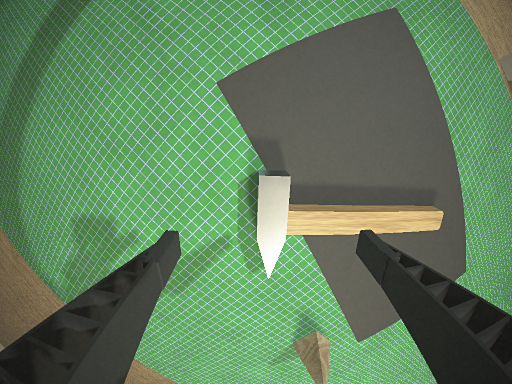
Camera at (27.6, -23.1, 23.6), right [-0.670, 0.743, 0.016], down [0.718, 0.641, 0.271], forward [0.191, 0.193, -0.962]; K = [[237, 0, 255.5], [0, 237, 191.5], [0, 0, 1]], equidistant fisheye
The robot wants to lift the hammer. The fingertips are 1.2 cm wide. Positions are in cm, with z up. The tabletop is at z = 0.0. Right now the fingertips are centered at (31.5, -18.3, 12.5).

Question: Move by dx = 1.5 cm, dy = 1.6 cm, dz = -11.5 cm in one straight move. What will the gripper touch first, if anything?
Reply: The hammer

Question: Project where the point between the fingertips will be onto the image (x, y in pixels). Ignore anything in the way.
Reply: (264, 209)

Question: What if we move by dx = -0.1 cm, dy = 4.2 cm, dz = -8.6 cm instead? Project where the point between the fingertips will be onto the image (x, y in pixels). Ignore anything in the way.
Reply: (297, 225)

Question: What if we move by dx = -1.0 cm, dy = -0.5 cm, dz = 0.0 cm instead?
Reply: (277, 225)

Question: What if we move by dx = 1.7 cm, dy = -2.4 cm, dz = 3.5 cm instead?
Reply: (205, 277)

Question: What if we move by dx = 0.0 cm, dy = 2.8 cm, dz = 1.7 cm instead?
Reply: (312, 290)
